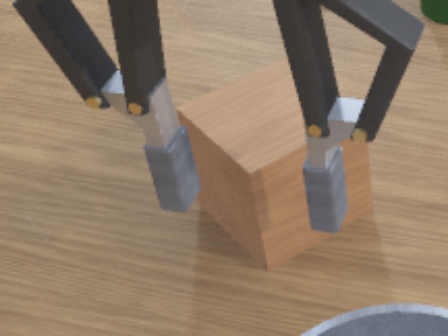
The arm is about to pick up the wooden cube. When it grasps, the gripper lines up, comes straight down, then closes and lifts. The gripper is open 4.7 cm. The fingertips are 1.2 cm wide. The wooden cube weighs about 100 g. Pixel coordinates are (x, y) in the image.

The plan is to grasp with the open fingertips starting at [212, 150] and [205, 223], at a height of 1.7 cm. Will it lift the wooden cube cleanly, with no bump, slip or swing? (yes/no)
no
